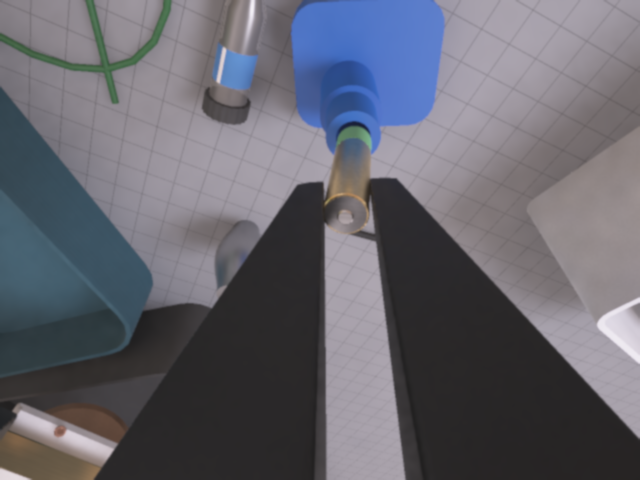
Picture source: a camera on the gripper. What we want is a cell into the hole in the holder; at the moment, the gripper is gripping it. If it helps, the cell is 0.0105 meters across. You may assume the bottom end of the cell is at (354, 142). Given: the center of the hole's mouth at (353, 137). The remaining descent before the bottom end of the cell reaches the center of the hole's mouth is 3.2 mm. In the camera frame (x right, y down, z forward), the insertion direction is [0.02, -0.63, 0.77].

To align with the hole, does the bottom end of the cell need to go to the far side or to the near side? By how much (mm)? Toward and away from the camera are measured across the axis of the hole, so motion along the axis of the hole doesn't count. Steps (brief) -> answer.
Tip at (354, 142), hole at (353, 137)
Gap along the axis ≈ 3.2 mm
Pushed straight in, it lands at (353, 137)
Its miss has a component of 0.2 px to the far side
Scale that way ≈ 2.91 px/mm
Offset = 0.2 / 2.91 = 0.1 mm
Answer: Near side, 0.1 mm
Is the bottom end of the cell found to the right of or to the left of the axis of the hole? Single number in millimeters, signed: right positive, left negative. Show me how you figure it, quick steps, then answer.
Tip at (354, 142), hole at (353, 137)
Gap along the axis ≈ 3.2 mm
Pushed straight in, it lands at (353, 137)
Its miss has a component of 0.5 px right
Scale that way ≈ 3.2 px/mm
Offset = 0.5 / 3.2 = 0.2 mm
Answer: 0.2
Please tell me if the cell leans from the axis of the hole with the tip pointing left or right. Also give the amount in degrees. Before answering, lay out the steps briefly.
Tip at (354, 142)
30 mm back along its center line: (349, 186)
If it were straight, that would be at (360, 197)
The difference has a component of 9.9 px left
At about 3.99 px/mm, that's 9.9 / 3.99 = 2.5 mm
Its tail end leans asin(2.5 / 30) = 5° that way, so its tip points right
Answer: Right, 5°
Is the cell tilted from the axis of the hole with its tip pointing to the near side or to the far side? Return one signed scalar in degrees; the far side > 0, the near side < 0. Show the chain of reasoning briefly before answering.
If it were straight, the cell would be seen about 28° from end-on
It's seen about 21° from end-on
Its tail end leans 28 - 21 = 7° to the near side, so its tip points to the far side
Answer: 7
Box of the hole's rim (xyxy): [336, 121, 370, 152]
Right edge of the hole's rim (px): (370, 135)
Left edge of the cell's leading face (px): (338, 144)
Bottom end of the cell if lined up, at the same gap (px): (353, 142)
